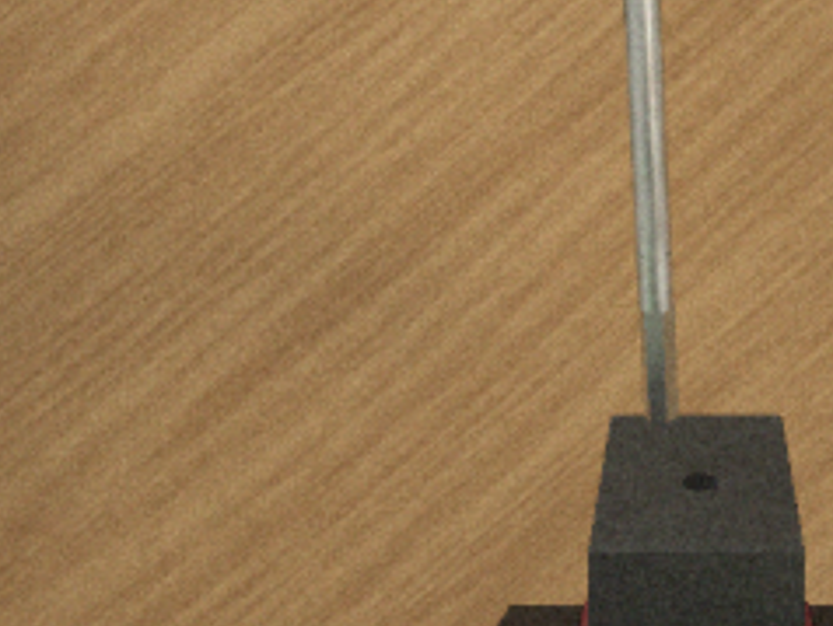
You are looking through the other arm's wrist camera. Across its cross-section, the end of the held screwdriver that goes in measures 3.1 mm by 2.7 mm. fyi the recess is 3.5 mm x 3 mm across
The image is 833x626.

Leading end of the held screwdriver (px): (661, 416)
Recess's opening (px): (699, 482)
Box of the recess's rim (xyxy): [681, 473, 717, 491]
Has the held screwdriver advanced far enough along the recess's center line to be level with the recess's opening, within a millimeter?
No
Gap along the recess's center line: 5.8 mm
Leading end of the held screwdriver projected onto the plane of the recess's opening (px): (661, 480)
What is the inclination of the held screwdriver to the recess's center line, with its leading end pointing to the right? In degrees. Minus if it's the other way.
2
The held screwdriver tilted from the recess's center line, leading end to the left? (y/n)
No
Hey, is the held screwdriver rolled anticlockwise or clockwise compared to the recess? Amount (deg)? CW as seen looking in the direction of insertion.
Hard to tell from this view: probably between 7° anticlockwise and 52° anticlockwise. I'd look again from closer, or from another side.
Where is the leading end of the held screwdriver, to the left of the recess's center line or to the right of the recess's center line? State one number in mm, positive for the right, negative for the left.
-3.2
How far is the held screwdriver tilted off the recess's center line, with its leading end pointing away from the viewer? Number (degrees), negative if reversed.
3
